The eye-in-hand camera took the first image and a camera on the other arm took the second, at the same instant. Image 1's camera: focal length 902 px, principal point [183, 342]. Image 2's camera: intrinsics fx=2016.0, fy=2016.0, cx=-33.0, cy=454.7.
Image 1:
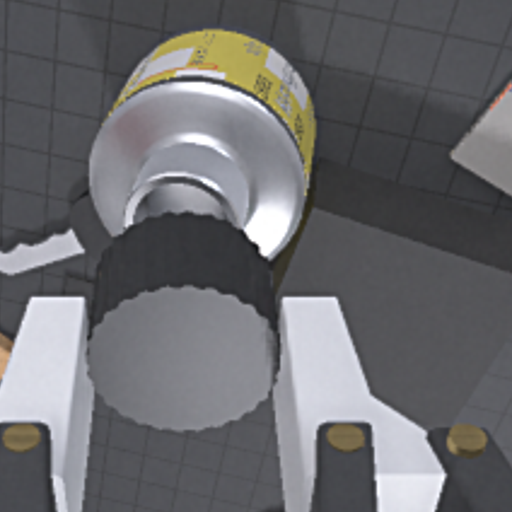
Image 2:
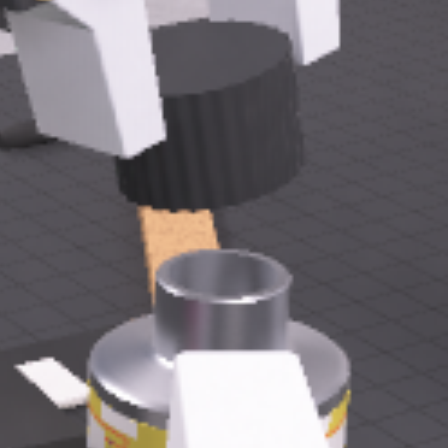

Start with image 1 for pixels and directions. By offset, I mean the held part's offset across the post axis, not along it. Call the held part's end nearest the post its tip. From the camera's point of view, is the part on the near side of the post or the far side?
The near side.
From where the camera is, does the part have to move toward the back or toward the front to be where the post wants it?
back
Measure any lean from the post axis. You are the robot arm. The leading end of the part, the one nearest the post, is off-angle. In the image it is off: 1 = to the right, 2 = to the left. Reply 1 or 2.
2
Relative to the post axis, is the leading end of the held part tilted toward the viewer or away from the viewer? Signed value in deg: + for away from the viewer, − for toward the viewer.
-1
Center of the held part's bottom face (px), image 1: [183, 286]
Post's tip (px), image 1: [180, 228]
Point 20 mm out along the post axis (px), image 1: [160, 287]
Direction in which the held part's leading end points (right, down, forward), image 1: [0.00, -0.66, 0.75]
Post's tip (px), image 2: [222, 273]
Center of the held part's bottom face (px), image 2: [211, 170]
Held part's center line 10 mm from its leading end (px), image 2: [202, 113]
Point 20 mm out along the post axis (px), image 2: [228, 159]
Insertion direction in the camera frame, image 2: [0.01, 0.88, 0.47]
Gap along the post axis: 19.1 mm
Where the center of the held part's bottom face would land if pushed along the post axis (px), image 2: [206, 279]
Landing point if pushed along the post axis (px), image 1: [201, 230]
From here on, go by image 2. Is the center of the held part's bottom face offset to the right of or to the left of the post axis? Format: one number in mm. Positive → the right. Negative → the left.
-2.7
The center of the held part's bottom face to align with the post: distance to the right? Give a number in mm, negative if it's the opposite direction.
+2.7
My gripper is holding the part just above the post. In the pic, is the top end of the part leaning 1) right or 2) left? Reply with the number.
2
